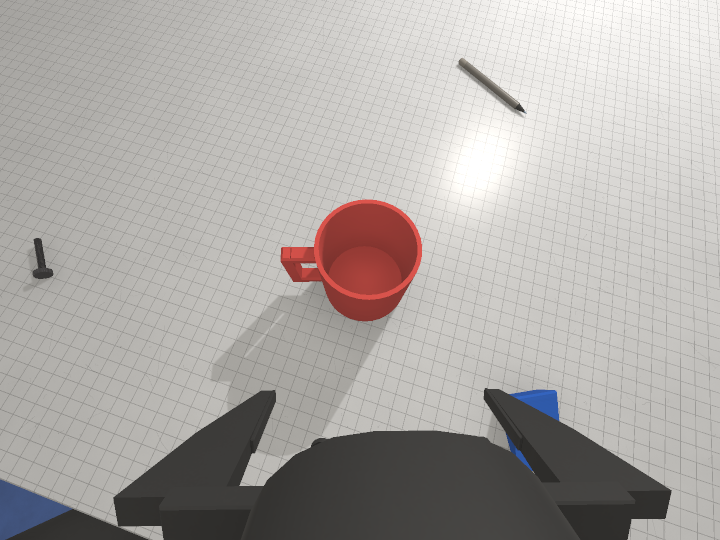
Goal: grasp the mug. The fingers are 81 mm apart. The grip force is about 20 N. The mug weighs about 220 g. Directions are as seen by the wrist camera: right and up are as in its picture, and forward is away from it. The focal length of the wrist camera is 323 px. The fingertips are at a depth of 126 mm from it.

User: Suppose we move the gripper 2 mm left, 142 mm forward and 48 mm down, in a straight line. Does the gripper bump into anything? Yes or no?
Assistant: No

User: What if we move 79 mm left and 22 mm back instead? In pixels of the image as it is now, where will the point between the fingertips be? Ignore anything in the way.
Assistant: (139, 421)

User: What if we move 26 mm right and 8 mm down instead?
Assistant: (447, 415)

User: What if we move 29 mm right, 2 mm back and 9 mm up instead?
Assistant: (455, 373)

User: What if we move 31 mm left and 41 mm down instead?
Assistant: (301, 500)
